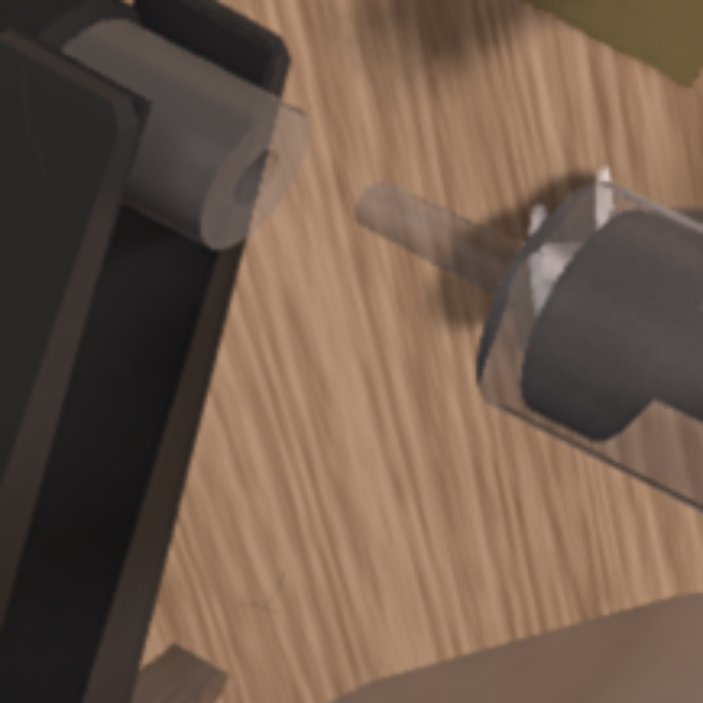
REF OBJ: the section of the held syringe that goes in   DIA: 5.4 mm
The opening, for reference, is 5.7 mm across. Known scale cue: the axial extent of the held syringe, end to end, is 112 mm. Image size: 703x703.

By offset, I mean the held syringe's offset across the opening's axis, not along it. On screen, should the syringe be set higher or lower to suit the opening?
lower

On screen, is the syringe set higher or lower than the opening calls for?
higher

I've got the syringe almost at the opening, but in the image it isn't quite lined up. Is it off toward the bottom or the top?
top

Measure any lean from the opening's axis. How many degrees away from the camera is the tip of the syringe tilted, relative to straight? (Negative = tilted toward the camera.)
8°

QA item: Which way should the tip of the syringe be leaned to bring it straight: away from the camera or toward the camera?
The tip should be leaned 8° toward the camera.

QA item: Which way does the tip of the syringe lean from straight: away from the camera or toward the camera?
The tip leans 8° away from the camera.
